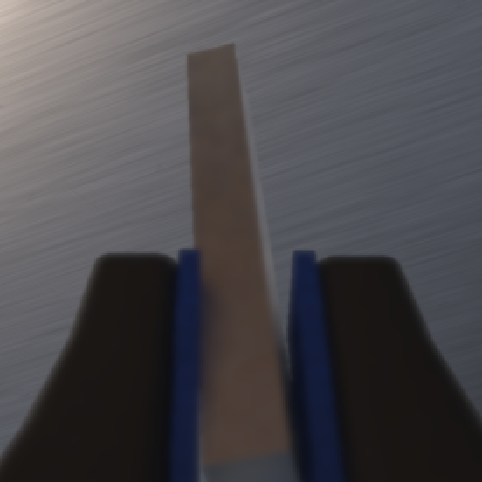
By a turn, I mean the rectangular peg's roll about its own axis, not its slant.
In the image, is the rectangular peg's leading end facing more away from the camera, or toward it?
away

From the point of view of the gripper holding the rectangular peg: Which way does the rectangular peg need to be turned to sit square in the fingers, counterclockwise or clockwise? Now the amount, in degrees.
clockwise, 14°

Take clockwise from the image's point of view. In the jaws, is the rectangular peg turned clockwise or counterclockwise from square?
counterclockwise

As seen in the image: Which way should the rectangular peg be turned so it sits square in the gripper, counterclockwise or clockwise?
clockwise
